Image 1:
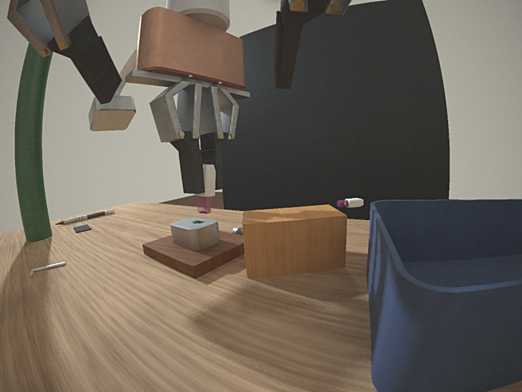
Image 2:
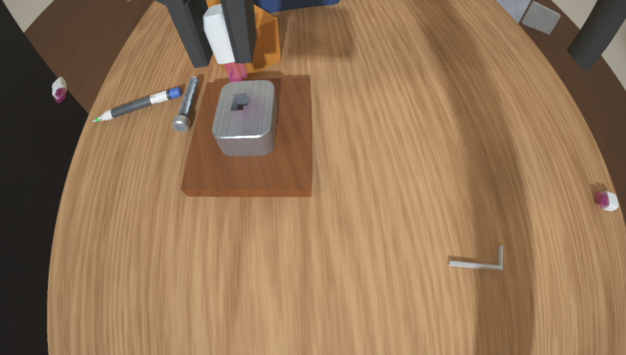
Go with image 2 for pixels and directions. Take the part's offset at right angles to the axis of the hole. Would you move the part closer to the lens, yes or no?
Yes
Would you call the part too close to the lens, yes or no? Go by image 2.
No
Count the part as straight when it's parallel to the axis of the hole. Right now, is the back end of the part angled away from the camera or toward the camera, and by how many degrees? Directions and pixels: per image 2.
Away from the camera, 6 degrees
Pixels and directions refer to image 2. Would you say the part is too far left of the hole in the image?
No
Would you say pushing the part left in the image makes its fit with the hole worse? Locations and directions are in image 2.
No
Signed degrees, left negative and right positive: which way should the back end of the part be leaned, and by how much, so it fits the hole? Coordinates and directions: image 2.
+4°
